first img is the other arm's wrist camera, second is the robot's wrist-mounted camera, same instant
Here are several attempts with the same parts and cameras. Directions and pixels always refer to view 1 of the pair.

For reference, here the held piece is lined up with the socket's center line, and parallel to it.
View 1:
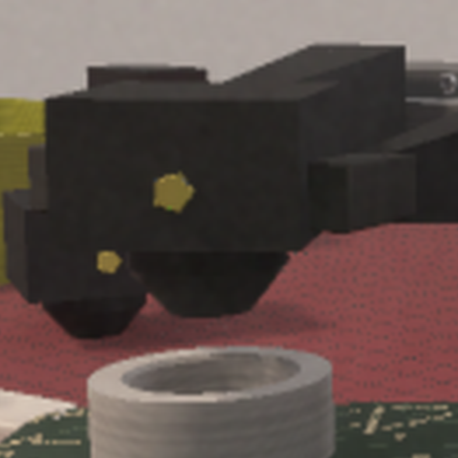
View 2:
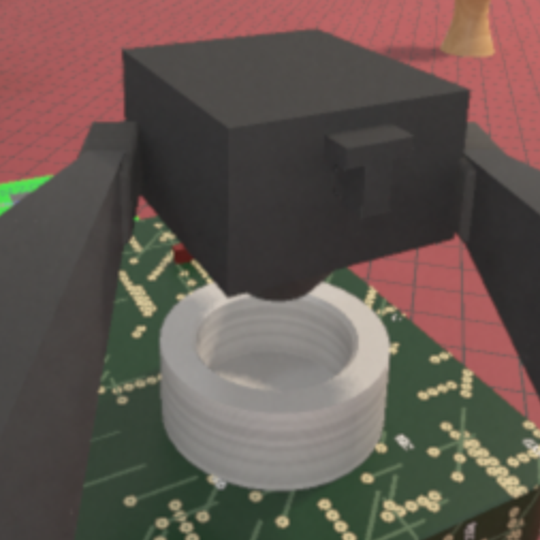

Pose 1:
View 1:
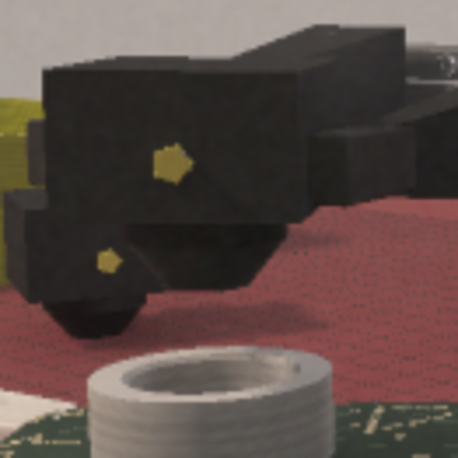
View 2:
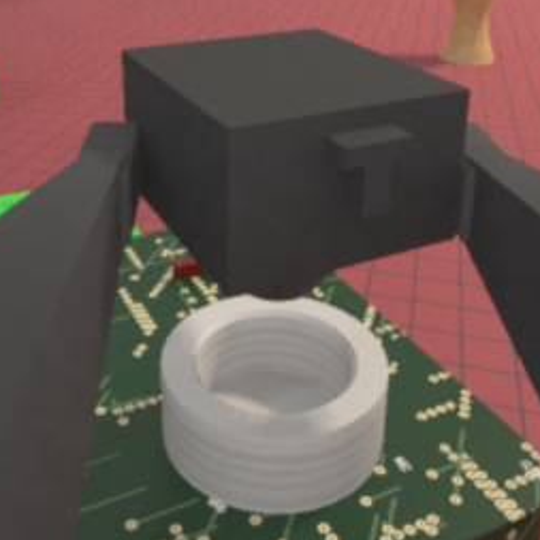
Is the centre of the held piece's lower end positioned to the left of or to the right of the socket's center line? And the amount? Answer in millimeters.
0.1 mm left
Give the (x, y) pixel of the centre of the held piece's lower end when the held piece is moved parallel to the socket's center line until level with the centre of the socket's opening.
[211, 373]

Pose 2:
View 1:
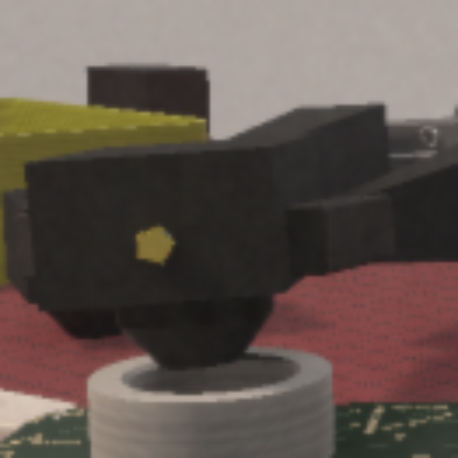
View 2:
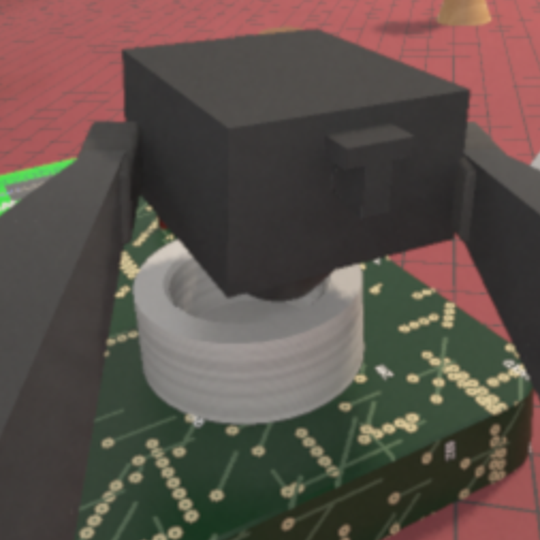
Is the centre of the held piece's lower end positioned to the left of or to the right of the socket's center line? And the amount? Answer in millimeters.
1.8 mm left
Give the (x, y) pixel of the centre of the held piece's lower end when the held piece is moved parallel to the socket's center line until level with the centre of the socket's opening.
[201, 365]
